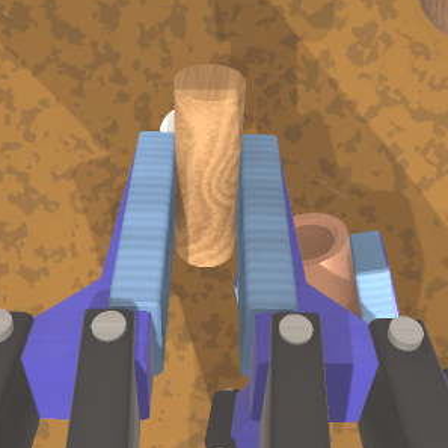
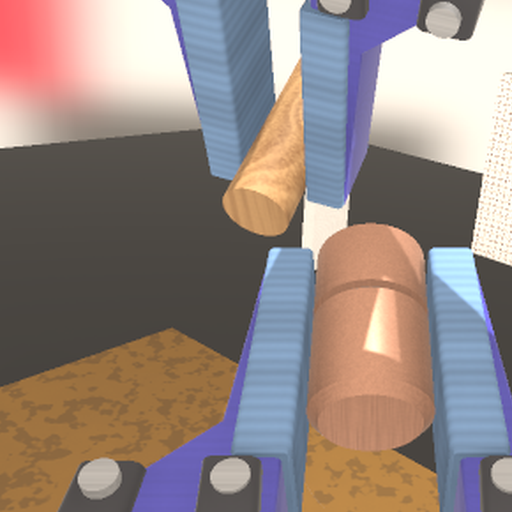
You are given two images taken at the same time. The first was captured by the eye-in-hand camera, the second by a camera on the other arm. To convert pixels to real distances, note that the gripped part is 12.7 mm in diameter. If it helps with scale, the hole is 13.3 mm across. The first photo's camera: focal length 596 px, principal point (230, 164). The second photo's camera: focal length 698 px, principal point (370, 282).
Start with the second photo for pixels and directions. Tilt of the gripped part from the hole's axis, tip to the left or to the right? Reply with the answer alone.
left
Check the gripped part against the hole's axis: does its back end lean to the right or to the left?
right
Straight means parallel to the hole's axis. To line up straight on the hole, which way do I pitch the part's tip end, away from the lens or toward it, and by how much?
Toward the lens, 10.5°
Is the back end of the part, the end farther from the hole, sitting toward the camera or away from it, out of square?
Toward the camera
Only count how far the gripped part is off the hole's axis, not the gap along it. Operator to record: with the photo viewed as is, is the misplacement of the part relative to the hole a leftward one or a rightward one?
Leftward
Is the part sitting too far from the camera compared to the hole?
No
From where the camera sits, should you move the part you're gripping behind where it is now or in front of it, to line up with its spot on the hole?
Behind
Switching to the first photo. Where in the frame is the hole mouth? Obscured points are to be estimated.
(304, 238)
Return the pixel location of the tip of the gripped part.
(205, 245)
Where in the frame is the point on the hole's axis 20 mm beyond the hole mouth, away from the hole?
(288, 163)
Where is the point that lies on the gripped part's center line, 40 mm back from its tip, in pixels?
(209, 89)
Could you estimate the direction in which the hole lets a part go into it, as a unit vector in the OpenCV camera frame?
[0.23, 0.85, 0.48]
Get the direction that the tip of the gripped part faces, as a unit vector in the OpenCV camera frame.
[-0.05, 0.78, 0.63]
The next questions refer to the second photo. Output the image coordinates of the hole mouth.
(370, 262)
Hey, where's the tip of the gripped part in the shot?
(255, 212)
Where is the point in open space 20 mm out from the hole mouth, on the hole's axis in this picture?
(370, 191)
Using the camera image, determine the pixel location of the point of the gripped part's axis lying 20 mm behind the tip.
(293, 138)
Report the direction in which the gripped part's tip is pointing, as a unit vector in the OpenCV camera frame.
[-0.29, 0.79, -0.54]
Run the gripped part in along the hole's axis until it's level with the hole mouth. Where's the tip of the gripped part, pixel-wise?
(251, 238)
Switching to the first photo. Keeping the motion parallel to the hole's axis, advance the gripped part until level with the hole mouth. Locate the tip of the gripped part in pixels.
(212, 268)
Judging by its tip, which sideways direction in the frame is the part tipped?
Left
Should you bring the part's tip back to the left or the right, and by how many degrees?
The right, 14.7°
